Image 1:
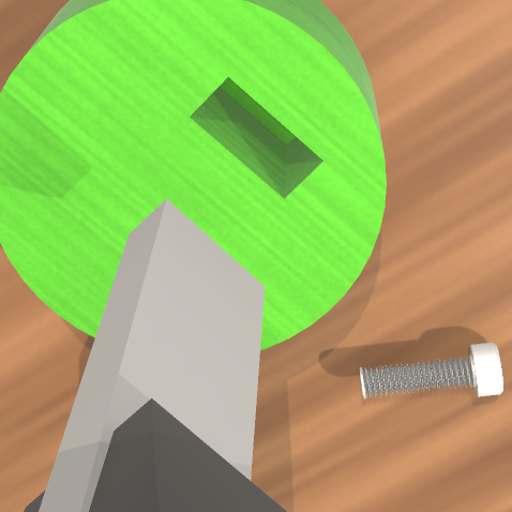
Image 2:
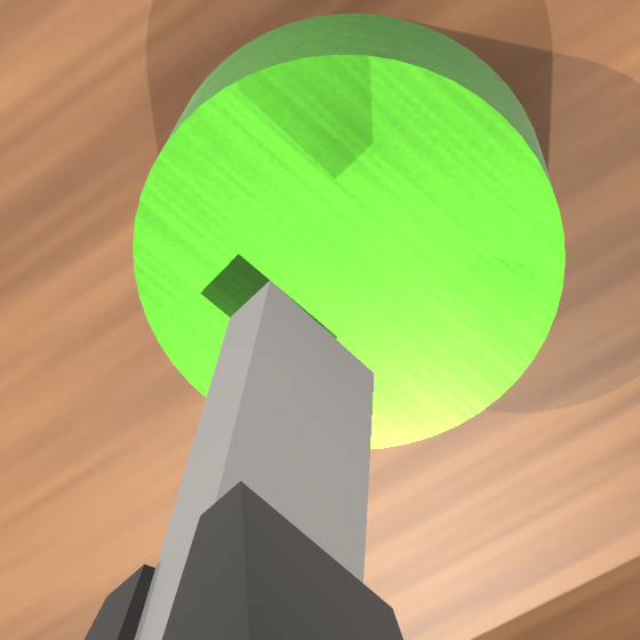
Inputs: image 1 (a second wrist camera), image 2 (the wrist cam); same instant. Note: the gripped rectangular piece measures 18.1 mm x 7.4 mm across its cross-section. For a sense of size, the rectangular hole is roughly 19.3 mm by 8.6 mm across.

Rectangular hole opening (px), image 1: (256, 139)
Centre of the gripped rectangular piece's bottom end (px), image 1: (197, 260)
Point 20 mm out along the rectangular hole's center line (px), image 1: (250, 193)
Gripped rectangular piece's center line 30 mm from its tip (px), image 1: (172, 387)
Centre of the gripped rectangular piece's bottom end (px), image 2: (302, 345)
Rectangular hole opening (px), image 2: (269, 315)
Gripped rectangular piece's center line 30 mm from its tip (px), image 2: (279, 483)
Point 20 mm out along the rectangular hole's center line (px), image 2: (253, 383)
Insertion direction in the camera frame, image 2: [0.07, -0.38, 0.92]
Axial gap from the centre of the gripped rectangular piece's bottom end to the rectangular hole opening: 24.2 mm
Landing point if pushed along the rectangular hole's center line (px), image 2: (315, 266)
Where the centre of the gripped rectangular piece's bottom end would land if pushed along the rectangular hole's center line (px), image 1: (211, 187)
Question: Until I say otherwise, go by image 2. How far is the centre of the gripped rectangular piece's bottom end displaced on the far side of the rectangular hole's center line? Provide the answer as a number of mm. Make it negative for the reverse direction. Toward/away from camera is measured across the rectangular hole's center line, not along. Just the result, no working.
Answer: -9.2
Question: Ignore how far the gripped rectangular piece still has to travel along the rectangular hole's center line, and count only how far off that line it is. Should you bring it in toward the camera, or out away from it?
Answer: Out away from it
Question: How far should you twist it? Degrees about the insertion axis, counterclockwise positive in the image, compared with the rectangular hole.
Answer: +1.9
